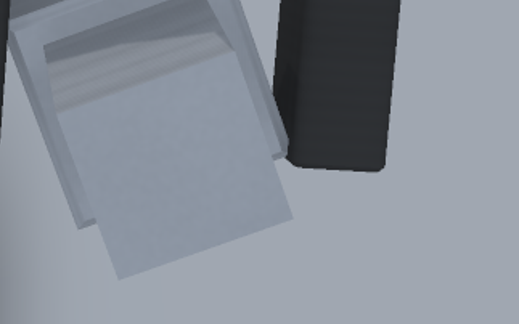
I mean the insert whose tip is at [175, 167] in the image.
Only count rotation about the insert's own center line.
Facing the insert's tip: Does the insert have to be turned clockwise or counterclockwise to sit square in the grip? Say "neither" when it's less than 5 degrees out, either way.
Clockwise

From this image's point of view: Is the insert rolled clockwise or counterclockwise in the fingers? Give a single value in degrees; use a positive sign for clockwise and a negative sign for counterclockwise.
-25
